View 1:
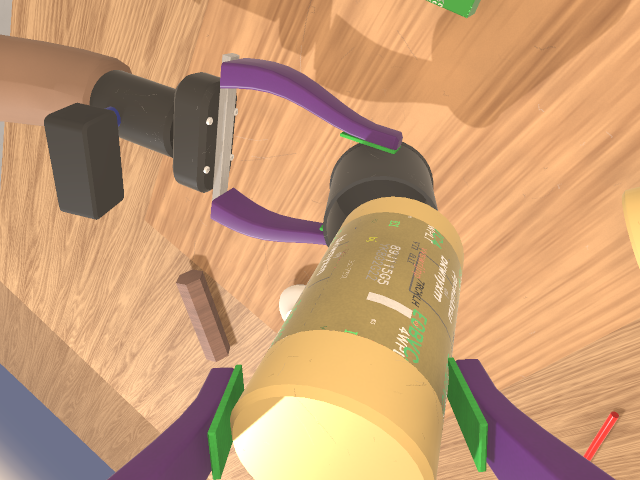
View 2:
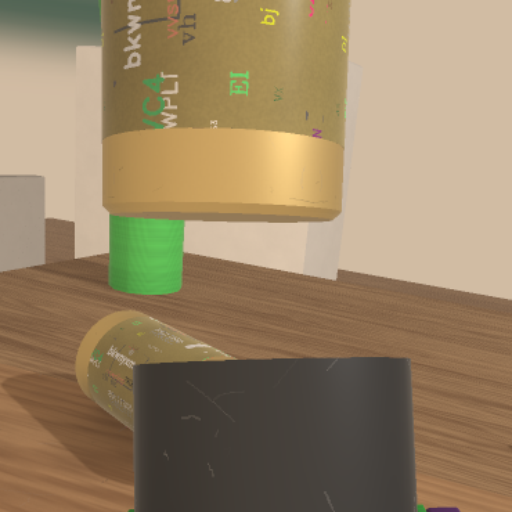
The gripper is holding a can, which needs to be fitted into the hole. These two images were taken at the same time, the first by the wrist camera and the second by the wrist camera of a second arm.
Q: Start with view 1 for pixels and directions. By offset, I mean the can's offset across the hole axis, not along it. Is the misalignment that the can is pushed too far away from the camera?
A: No

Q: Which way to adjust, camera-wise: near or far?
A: Far.

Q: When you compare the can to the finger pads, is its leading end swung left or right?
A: right

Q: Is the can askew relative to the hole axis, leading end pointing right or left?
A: right

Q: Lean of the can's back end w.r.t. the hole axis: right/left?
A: left
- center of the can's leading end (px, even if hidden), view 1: x=399, y=251
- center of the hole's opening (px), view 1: x=380, y=230
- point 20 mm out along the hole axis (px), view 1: x=380, y=249
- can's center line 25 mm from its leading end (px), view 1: x=388, y=283
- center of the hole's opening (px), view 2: x=270, y=362
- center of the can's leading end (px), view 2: x=222, y=217
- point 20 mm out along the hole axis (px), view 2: x=268, y=278
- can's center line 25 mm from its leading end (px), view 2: x=224, y=114
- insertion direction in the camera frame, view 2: [0.02, 1.00, -0.08]
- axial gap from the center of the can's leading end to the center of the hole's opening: 37 mm
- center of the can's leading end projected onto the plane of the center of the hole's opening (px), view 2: x=225, y=364
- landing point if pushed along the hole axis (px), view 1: x=396, y=215
